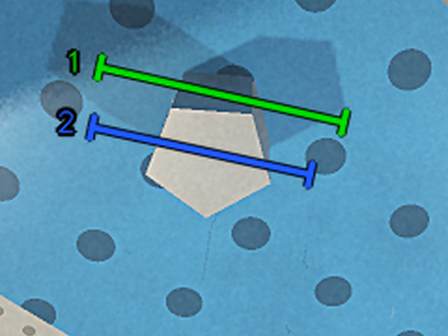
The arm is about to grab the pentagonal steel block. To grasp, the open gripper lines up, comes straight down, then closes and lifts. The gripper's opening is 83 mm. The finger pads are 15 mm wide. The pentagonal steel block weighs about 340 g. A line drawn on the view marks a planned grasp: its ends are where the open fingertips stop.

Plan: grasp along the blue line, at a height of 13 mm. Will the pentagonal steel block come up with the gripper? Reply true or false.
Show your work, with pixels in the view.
Open fingertips: (92, 127) and (310, 174)
Way in: clear.
The fingers overlap it by 24 mm from their tips.
Width at the pads: 41 mm
Once gripped, the pads press on it head-on.
Weight: about 340 g
Center of mass: (213, 138), 9 mm horizontally from the middle of where it's gripped
The pads can hold that.
Answer: true
